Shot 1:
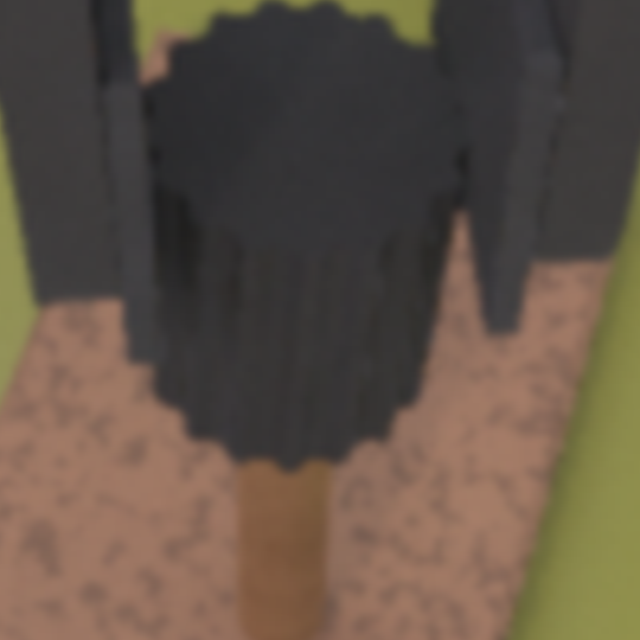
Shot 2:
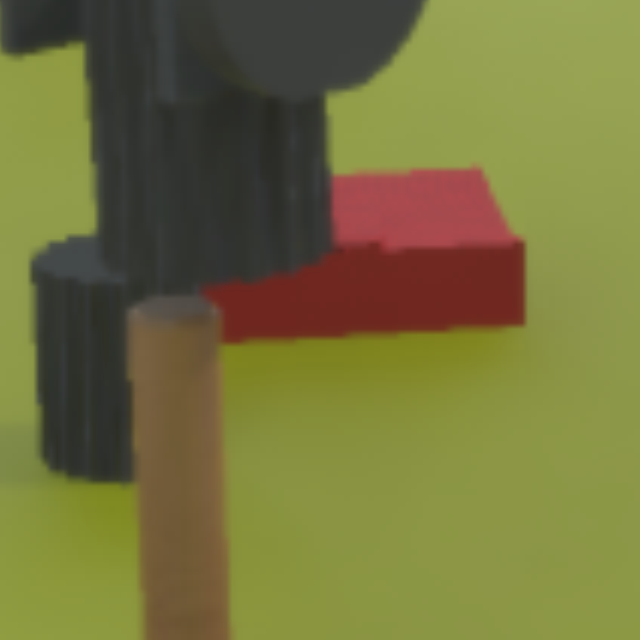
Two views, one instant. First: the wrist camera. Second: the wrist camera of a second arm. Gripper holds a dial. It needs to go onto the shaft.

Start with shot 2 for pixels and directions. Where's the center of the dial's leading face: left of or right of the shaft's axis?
Right
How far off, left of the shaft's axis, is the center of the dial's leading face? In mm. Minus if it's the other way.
-3.0
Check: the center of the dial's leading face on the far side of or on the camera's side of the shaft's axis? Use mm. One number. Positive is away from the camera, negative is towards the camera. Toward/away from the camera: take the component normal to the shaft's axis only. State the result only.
+1.7
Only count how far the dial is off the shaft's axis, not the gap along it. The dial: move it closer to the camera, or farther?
Closer
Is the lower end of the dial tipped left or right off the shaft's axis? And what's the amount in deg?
Right, 2 degrees
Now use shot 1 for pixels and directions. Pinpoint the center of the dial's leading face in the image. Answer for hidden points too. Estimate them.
(285, 345)
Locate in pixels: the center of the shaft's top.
(286, 322)
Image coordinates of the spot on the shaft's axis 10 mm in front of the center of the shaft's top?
(288, 216)
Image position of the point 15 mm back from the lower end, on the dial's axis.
(301, 176)
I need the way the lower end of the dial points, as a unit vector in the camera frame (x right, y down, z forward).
[0.08, 0.47, 0.88]
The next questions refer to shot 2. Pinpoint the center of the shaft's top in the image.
(174, 306)
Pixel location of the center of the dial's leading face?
(217, 252)
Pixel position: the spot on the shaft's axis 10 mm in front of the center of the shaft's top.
(168, 159)
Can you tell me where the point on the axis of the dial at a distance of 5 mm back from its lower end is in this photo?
(212, 179)
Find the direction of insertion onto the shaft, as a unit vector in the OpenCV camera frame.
[0.00, 0.96, 0.28]
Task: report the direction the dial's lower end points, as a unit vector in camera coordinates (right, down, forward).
[0.04, 0.97, 0.25]
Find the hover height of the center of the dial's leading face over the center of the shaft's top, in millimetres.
3.0 mm
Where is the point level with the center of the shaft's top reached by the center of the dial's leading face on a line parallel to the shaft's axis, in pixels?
(219, 296)
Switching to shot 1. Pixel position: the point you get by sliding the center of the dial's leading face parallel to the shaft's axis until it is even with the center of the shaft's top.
(284, 375)
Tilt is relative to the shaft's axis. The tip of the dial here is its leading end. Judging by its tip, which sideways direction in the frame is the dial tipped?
Left
